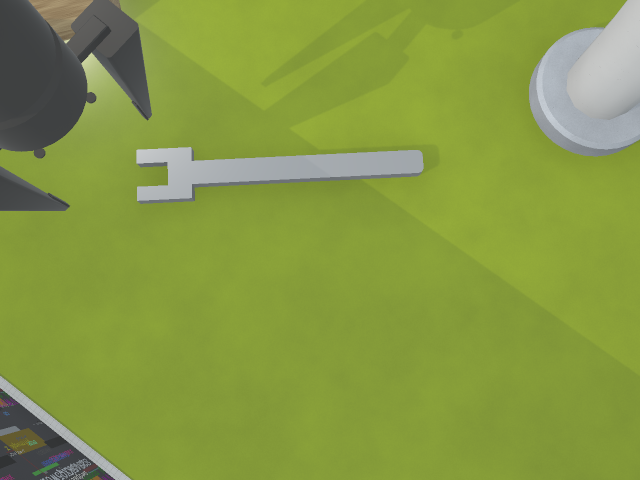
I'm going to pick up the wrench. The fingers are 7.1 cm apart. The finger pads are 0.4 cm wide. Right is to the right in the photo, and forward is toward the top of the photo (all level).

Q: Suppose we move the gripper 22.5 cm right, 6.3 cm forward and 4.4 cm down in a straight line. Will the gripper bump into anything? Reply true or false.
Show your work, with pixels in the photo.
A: Path of the gripper's tip: (107, 160) to (450, 91)
Height above the table: 5.8 cm to 1.4 cm
Nothing is in the way.
Answer: false
